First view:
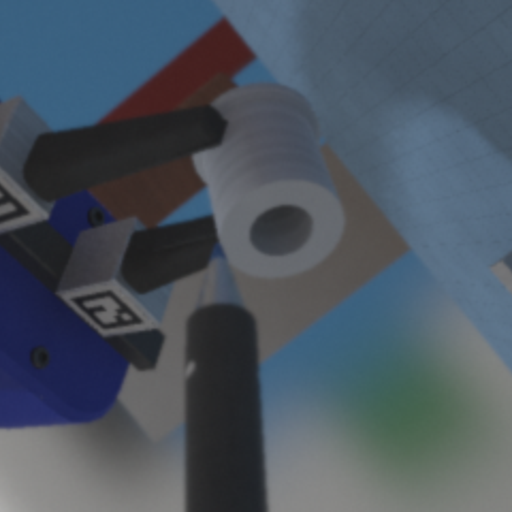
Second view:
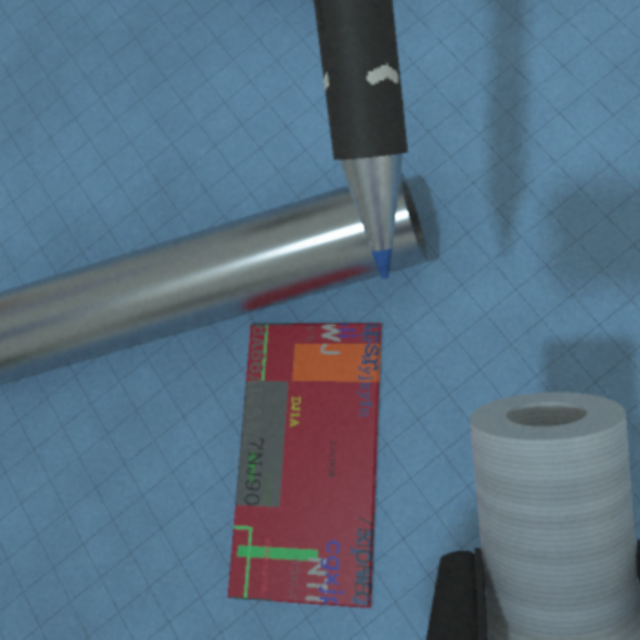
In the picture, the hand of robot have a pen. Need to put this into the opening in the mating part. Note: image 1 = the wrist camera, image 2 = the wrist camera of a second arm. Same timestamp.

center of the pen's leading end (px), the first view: [218, 245]
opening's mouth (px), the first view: [281, 231]
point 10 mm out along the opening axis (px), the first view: [293, 271]
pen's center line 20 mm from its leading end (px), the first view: [221, 359]
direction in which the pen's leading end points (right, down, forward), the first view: [0.10, -0.75, 0.65]
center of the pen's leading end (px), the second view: [385, 277]
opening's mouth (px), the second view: [546, 413]
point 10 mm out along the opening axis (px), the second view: [539, 335]
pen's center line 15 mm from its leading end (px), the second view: [370, 153]
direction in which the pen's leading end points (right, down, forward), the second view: [0.10, 0.97, 0.21]
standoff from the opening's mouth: 0.019 m
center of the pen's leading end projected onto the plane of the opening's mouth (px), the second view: [399, 430]
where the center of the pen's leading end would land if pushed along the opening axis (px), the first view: [201, 165]
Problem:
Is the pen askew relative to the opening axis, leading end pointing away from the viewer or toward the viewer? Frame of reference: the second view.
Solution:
away
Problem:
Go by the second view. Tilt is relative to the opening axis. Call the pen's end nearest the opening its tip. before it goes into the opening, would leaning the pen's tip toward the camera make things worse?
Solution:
no
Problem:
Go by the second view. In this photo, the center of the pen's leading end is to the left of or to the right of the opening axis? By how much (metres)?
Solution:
left, 0.018 m
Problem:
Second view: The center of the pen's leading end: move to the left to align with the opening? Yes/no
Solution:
no
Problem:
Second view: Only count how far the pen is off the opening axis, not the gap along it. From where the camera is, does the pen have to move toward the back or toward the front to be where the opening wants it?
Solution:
back
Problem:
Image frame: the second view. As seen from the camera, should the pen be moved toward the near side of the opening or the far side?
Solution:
far
